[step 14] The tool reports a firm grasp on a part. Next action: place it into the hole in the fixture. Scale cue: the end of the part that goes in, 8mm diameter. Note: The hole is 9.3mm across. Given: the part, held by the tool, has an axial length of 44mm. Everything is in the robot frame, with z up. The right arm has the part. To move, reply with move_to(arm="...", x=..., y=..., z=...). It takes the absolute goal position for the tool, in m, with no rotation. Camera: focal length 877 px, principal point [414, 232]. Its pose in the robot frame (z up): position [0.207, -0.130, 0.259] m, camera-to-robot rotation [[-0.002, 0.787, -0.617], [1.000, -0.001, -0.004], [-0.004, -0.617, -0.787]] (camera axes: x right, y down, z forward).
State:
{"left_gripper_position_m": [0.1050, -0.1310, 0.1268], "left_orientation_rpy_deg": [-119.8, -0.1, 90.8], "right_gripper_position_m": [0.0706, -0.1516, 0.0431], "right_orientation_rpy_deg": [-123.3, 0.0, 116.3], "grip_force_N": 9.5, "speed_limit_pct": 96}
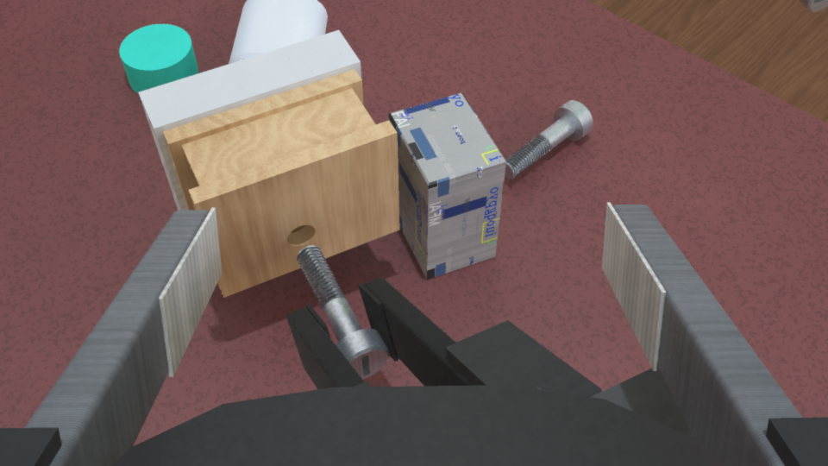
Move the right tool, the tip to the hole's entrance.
move_to(arm="right", x=0.0628, y=-0.1543, z=0.0419)
